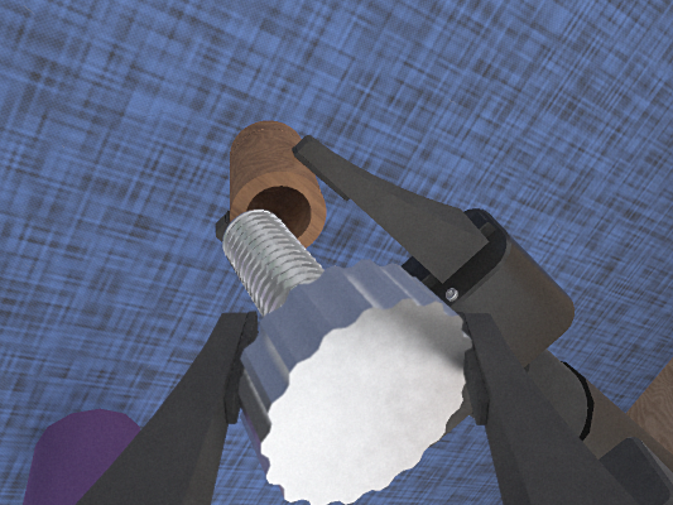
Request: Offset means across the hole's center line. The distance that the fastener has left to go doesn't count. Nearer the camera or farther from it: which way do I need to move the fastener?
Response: Nearer the camera.
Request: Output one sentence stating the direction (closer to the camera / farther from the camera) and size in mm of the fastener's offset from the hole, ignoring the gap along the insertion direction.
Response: The fastener is 2 mm farther from the camera.
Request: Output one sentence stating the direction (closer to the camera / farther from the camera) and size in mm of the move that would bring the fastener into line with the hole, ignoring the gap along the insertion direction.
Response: Move it 2 mm closer to the camera.
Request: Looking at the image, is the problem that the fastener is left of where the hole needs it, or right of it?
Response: It's left of it.
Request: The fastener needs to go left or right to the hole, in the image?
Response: Right
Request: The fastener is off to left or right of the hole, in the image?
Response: Left
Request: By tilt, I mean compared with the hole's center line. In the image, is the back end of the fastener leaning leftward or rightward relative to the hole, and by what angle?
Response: Rightward, 17°
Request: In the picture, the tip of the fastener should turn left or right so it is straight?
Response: right
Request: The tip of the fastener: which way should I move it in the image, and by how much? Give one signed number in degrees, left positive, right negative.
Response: -17°
